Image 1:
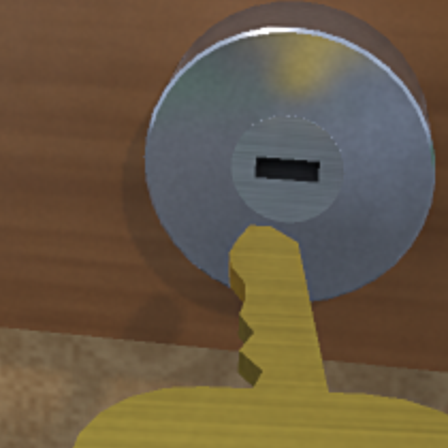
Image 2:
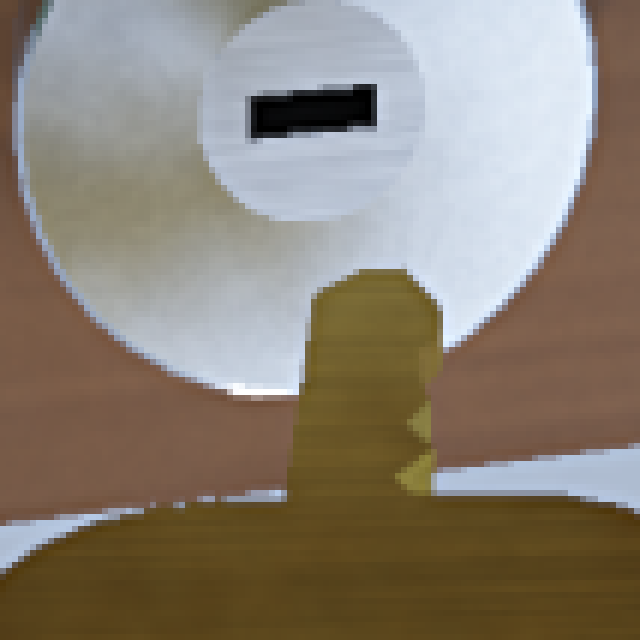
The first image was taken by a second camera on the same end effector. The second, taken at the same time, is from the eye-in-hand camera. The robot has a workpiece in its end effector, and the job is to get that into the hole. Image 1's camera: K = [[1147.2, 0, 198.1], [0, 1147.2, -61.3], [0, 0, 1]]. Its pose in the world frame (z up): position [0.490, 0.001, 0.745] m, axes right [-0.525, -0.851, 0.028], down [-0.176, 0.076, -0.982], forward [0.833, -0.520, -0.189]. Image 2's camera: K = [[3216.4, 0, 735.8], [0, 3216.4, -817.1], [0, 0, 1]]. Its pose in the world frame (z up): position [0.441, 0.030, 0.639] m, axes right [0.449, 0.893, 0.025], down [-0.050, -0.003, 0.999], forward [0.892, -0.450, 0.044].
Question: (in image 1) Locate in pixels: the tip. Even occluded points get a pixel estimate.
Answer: x=259, y=235
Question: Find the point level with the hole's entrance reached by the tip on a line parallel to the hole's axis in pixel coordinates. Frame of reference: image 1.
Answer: x=276, y=151
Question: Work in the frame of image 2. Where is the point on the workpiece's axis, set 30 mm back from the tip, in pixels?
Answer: x=358, y=571
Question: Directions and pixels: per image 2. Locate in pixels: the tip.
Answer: x=382, y=286
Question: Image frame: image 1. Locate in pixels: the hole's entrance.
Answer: x=287, y=169
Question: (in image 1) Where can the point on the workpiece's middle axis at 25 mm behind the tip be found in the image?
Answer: x=281, y=396
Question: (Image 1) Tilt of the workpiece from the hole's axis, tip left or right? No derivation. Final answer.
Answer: Left
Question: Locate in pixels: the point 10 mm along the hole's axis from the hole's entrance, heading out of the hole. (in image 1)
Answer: x=280, y=206
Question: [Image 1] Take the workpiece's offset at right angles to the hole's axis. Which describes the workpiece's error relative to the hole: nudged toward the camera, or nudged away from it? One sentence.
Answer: It's nudged toward the camera.
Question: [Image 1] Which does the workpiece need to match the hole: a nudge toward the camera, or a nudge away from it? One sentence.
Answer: It needs a nudge away from the camera.
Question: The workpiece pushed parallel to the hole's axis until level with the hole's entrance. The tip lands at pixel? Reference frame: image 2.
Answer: x=337, y=144
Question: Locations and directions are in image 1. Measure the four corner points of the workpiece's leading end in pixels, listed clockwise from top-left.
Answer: x=249, y=225, x=270, y=226, x=269, y=245, x=248, y=243
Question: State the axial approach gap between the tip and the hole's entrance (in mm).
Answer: 21.1 mm
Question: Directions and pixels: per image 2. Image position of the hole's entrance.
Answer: x=313, y=111
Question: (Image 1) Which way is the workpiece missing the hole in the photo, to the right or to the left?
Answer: It's missing it to the left.
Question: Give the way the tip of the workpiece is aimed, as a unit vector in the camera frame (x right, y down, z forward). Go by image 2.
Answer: [-0.08, -0.03, 1.00]
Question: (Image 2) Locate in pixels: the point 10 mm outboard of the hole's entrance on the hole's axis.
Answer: x=331, y=172
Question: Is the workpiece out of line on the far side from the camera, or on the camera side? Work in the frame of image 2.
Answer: On the far side from the camera, 2.3 mm.
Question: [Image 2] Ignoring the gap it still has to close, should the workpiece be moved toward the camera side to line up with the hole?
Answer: Yes
